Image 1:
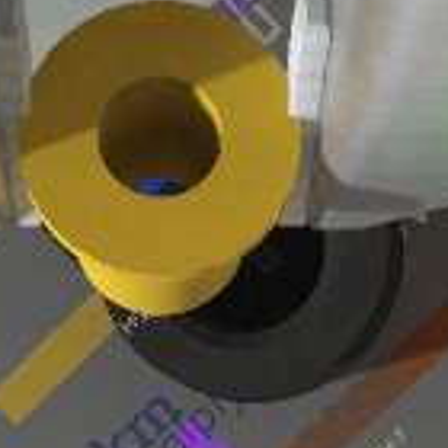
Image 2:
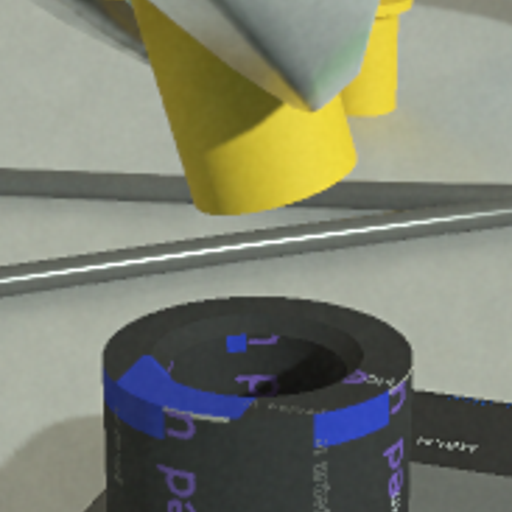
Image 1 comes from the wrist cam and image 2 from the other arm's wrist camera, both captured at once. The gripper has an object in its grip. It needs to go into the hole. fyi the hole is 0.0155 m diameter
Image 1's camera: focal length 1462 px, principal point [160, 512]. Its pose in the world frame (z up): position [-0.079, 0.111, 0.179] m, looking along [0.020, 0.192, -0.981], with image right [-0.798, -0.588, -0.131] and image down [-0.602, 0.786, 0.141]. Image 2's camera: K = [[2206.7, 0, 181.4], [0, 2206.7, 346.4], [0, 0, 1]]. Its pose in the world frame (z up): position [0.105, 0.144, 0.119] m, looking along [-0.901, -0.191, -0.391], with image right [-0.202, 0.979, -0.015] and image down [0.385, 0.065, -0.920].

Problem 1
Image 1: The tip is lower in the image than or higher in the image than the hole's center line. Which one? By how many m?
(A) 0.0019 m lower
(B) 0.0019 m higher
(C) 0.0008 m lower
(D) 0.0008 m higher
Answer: D

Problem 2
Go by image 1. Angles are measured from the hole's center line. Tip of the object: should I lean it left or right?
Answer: Right.

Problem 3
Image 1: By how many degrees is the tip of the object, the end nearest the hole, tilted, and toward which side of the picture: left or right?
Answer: 7° to the left

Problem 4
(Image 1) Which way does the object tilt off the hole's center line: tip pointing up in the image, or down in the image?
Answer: Down

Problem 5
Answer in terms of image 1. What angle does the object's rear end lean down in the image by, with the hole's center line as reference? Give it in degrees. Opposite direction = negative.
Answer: -14

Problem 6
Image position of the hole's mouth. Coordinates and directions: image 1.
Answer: [239, 248]

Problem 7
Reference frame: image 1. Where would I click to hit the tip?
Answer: [159, 230]

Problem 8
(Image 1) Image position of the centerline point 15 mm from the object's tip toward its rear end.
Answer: [159, 167]

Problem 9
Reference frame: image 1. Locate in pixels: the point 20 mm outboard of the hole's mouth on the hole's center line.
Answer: [219, 239]

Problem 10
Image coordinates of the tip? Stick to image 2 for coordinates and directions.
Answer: [275, 180]

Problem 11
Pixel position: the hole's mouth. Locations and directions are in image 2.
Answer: [257, 353]

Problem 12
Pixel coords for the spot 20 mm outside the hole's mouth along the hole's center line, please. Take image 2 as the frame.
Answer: [256, 131]

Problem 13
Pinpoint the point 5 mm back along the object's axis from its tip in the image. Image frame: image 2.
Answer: [258, 123]

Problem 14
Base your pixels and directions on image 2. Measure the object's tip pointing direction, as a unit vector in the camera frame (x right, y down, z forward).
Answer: [0.29, 0.89, 0.36]

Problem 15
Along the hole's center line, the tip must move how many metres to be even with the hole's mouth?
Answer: 0.0174 m

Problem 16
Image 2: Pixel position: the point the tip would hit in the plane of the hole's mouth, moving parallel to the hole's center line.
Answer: [274, 376]

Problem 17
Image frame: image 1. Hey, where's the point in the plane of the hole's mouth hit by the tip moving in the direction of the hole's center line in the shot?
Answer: [184, 239]

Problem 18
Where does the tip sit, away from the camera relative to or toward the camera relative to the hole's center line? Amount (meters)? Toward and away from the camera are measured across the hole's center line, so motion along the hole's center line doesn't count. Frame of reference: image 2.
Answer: Toward, 0.0049 m

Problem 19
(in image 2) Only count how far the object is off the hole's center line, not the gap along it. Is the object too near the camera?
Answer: Yes
